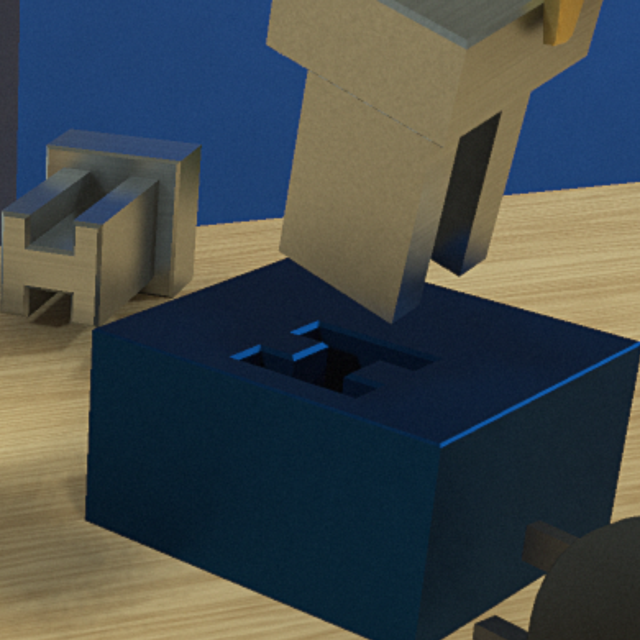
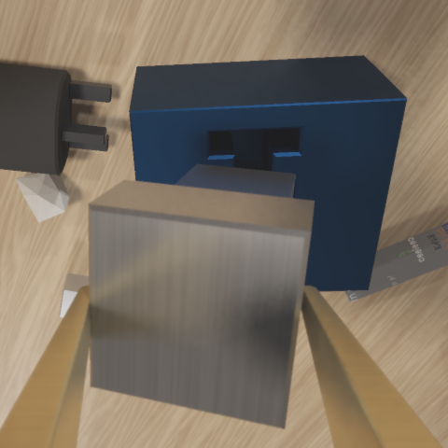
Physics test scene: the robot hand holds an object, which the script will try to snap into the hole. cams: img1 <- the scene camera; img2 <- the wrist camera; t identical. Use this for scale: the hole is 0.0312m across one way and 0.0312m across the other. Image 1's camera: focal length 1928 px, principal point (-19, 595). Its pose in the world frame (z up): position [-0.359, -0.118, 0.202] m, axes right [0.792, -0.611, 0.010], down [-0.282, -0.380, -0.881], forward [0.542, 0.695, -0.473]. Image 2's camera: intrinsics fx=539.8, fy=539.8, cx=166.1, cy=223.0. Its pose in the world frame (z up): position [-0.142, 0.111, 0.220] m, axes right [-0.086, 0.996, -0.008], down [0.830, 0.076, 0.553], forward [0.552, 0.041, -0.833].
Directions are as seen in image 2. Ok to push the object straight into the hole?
Not yet. Swing the object's rear end 11° right and 19° away from the camera, pivoting on its tip. Turn it 3° counterclockwise, as seen from its rear end. Move the object 7 mm right and 1 mm towards the camera. Then guide it straight in.

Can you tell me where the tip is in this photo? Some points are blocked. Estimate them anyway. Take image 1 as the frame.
(381, 259)

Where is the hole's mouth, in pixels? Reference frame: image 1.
(336, 357)

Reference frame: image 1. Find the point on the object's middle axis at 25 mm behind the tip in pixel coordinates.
(401, 163)

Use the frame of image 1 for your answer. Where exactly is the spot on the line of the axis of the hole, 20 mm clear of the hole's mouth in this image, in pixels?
(345, 269)

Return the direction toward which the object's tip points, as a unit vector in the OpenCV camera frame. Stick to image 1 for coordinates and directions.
[-0.01, 0.65, 0.76]

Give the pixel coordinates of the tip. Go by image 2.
(241, 214)

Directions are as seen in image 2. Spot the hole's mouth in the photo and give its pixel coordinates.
(253, 171)

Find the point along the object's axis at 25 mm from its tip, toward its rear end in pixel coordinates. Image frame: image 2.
(228, 240)

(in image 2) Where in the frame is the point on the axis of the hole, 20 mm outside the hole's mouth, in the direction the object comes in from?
(261, 200)

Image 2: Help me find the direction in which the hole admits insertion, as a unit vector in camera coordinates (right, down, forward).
[0.01, -0.55, 0.83]

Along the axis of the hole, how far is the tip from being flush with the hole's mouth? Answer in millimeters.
23 mm

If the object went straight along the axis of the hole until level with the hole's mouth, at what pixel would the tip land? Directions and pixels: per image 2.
(234, 179)

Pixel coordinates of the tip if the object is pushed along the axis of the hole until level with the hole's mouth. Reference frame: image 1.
(369, 361)

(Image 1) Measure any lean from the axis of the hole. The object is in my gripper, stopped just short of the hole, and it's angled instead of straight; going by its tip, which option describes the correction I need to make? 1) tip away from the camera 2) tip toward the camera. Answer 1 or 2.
2

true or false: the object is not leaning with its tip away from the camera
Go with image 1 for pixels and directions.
false
